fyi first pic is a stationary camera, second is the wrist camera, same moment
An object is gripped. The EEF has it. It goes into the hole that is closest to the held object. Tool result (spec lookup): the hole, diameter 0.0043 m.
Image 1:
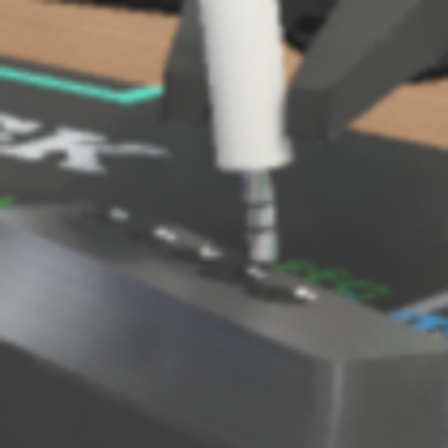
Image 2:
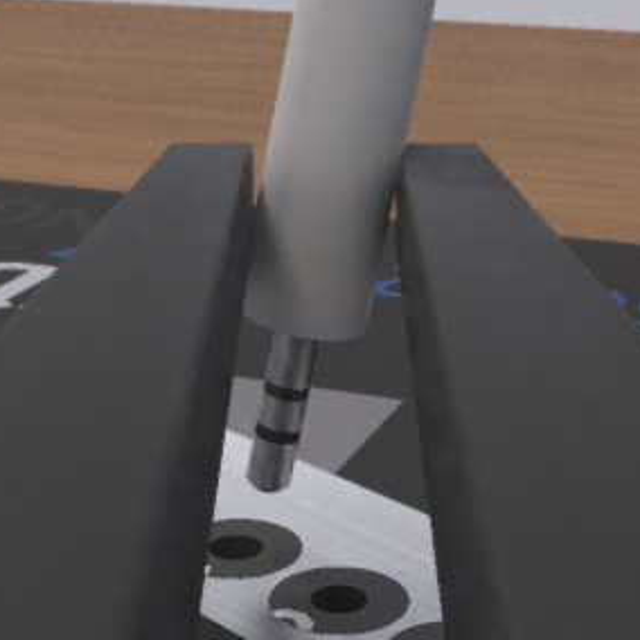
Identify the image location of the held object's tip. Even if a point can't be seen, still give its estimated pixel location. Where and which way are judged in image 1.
(265, 261)
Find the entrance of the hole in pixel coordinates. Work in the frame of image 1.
(279, 295)
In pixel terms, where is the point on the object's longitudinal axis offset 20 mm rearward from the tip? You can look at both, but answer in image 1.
(250, 119)
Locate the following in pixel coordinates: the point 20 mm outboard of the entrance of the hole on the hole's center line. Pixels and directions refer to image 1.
(293, 154)
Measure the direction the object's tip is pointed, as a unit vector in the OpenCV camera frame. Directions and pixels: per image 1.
[0.07, 0.97, 0.22]
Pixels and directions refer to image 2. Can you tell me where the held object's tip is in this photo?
(266, 485)
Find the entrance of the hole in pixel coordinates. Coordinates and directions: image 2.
(236, 548)
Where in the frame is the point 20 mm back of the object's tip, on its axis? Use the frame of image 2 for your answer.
(317, 239)
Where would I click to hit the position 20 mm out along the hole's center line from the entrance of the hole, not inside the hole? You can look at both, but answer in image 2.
(234, 297)
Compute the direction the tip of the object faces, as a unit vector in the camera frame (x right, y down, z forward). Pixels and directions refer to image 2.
[-0.19, 0.97, 0.14]
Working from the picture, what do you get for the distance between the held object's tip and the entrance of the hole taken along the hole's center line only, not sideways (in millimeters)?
4.7
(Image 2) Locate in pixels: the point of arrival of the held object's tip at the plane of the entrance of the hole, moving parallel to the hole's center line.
(267, 544)
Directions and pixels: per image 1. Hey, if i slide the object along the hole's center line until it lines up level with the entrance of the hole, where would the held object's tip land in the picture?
(262, 294)
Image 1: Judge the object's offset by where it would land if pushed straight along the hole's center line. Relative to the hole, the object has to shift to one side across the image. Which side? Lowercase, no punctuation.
right
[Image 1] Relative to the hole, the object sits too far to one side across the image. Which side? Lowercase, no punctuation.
left
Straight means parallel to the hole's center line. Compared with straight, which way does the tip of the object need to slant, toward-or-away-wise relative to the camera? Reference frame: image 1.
Away from the camera
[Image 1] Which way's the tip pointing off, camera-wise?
Toward the camera.
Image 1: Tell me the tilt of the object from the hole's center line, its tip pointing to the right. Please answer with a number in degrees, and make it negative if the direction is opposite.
+11
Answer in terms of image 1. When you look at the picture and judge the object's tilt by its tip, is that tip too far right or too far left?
The tip is too far right.
